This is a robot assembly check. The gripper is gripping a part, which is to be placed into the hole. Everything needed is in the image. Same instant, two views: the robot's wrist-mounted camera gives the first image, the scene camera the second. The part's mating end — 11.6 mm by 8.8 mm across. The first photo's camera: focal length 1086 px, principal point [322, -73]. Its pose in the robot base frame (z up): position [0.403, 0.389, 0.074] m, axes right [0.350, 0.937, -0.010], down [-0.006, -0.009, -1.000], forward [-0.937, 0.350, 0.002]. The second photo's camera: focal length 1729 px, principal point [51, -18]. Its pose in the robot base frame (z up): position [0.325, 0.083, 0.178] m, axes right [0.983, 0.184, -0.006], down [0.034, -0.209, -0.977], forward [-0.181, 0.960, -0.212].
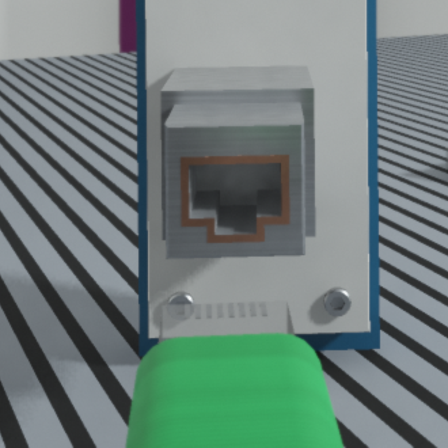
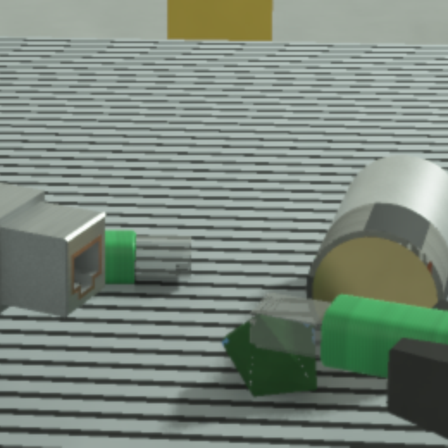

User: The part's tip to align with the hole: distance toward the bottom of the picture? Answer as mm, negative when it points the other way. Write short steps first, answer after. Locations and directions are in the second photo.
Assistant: Leading end at [258, 317], hole at [86, 264]
Gap along the axis ≈ 39.3 mm
Pushed straight in, it lands at [86, 283]
Its miss has a component of 18.4 px toward the bottom of the picture
Scale that way ≈ 4.73 px/mm
Offset = 18.4 / 4.73 = 3.9 mm
Answer: -3.9
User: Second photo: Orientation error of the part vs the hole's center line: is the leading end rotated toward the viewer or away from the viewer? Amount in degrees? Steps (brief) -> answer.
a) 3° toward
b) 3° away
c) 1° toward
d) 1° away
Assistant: Leading end at [258, 317]
20 mm back along its center line: [355, 333]
If it were straight, that would be at [353, 335]
The difference has a component of 1.6 px away from the viewer
At about 1.43 px/mm, that's 1.6 / 1.43 = 1.1 mm
Its tail end leans asin(1.1 / 20) = 3° that way, so its leading end points toward the viewer
Answer: a
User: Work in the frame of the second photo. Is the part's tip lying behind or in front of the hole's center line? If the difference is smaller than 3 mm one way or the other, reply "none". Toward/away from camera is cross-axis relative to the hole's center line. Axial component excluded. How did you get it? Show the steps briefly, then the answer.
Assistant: The second photo: leading end at [258, 317], hole at [86, 264]
The first photo: leading end at [225, 337], hole at [235, 190]
Let g be the gap along the axis, d the offset away from the second photo's camera, and s the offset downward in the second photo
s ≈ 3.9 mm
In the second photo it looks 36.4 mm out along the axis: 0.91 g + 0.42 d = 36.4
In the first photo it looks 0.6 mm across the axis (right is positive): 0.96 d - 0.29 s = 0.6
Solving: g = 39.2 mm, d = 1.8 mm
Answer: none
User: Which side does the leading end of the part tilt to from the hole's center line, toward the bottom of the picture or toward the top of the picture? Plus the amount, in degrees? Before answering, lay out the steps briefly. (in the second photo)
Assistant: Leading end at [258, 317]
20 mm back along its center line: [355, 333]
If it were straight, that would be at [353, 335]
The difference has a component of 2.3 px toward the top of the picture
At about 5.11 px/mm, that's 2.3 / 5.11 = 0.5 mm
Its tail end leans asin(0.5 / 20) = 1° that way, so its leading end points toward the bottom of the picture
Answer: 1° down
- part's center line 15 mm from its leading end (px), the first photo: [229, 407]
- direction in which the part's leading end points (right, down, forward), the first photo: [-0.11, 0.00, 0.99]
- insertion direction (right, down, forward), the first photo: [-0.05, 0.00, 1.00]
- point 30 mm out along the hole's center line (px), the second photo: [216, 289]
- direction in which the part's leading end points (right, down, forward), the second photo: [-0.91, -0.09, 0.41]
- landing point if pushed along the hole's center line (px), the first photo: [236, 223]
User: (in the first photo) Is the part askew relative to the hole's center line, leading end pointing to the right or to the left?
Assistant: left
